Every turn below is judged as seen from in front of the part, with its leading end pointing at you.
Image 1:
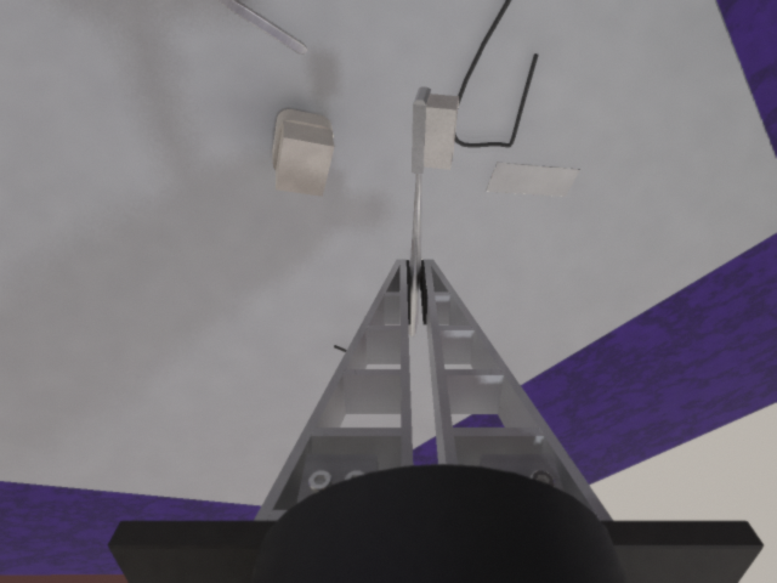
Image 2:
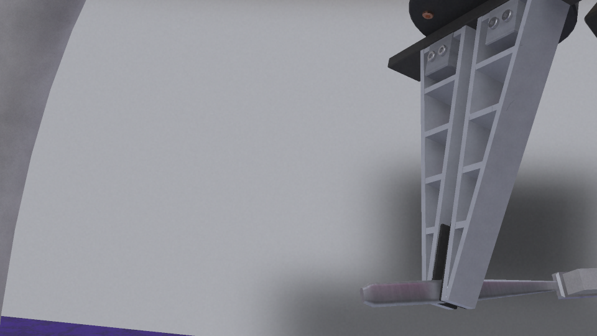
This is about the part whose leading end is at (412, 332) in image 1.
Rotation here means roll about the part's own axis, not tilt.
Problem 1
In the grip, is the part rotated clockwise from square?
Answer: No

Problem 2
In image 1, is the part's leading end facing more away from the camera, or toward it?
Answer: Away
